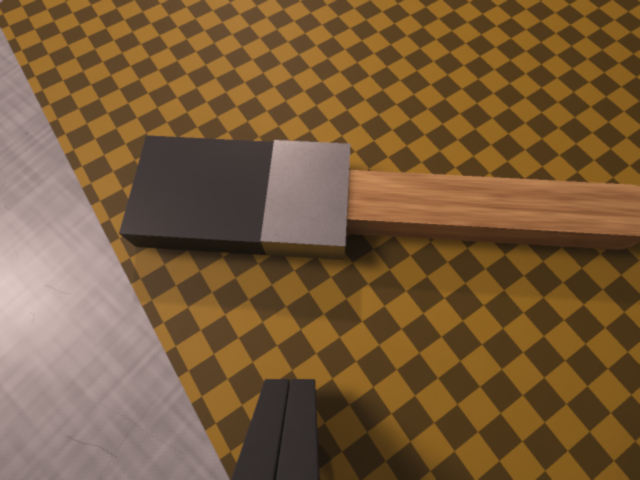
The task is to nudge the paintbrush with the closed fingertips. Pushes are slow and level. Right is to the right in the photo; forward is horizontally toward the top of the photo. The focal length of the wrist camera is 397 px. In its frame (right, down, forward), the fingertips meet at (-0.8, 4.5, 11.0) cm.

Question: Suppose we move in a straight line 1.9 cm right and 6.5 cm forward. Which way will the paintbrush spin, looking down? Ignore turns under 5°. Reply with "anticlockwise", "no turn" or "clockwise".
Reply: no turn

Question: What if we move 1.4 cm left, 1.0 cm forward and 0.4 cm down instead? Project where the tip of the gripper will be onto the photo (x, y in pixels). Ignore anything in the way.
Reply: (246, 365)

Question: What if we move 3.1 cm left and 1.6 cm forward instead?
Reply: (185, 343)

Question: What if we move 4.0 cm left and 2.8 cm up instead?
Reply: (89, 404)

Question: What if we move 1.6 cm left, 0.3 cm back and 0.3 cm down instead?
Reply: (234, 414)
